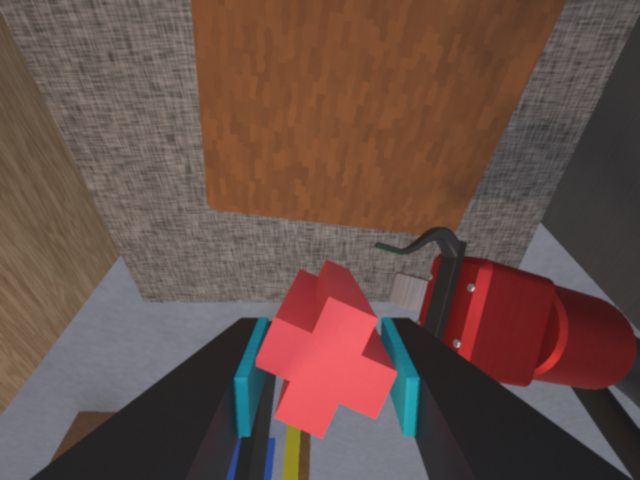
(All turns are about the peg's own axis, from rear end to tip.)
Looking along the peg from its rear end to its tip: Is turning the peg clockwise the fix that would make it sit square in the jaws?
no
